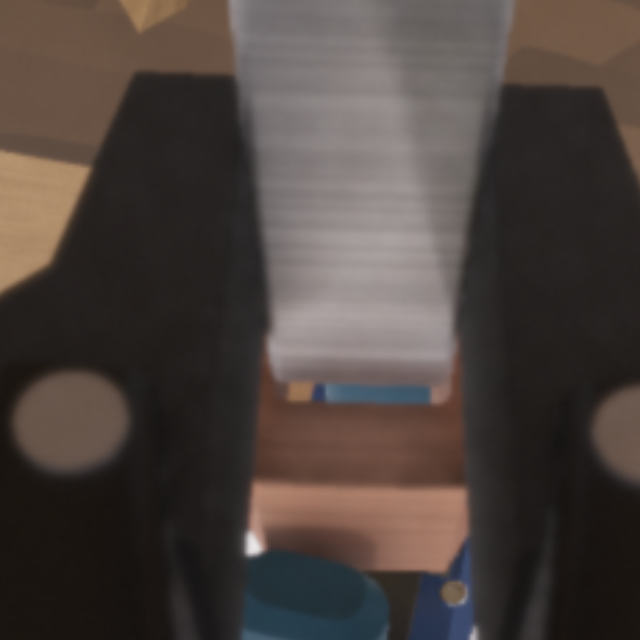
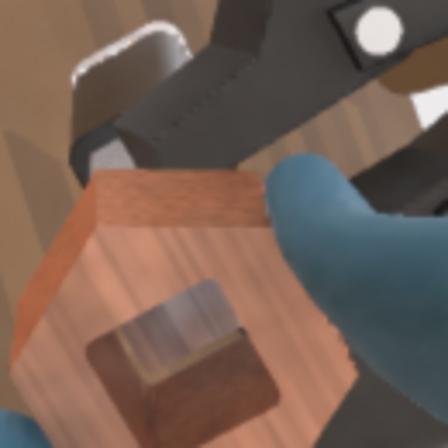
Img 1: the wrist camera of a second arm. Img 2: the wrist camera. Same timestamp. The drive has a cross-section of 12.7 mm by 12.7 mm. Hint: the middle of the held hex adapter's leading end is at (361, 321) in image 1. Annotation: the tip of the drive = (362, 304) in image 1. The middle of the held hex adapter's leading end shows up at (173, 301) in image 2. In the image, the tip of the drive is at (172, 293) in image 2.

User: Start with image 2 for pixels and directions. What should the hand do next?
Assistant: It's lined up and straight, so guide it straight on.
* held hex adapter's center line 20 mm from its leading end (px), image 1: (359, 420)
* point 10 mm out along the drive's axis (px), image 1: (361, 361)
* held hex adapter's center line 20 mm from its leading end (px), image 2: (181, 363)
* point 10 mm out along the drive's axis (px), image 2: (176, 322)
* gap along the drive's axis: 3 mm
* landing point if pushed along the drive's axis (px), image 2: (172, 293)
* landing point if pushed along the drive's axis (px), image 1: (362, 304)
